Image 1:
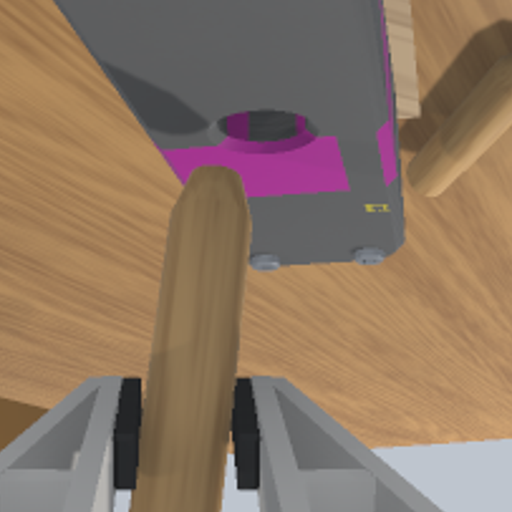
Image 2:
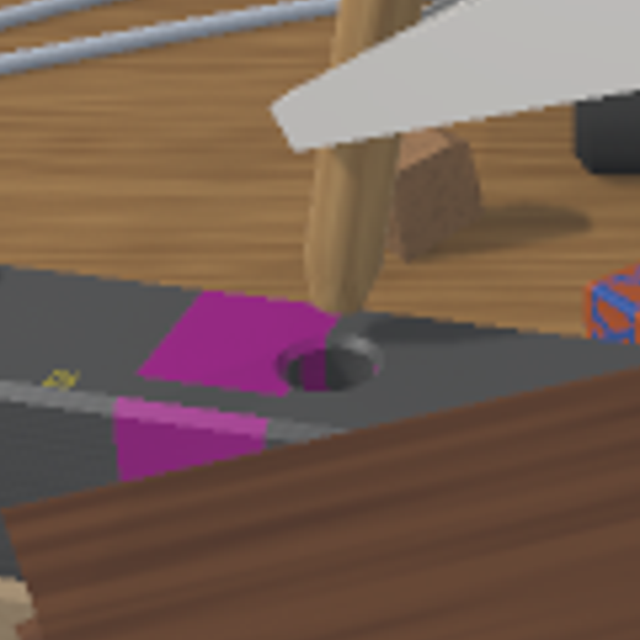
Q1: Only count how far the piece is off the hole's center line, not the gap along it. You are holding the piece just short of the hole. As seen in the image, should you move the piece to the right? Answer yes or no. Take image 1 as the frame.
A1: Yes
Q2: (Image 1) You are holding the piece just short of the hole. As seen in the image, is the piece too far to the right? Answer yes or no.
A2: No
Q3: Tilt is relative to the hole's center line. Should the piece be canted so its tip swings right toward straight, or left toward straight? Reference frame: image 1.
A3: Left
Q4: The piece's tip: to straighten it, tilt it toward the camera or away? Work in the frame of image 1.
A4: Toward, by 9°.
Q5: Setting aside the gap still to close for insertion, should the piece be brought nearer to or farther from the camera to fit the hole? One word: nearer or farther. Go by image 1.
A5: nearer
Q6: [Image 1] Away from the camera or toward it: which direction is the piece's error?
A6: Away from the camera.
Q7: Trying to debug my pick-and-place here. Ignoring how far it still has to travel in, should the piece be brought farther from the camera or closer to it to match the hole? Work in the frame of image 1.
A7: Closer
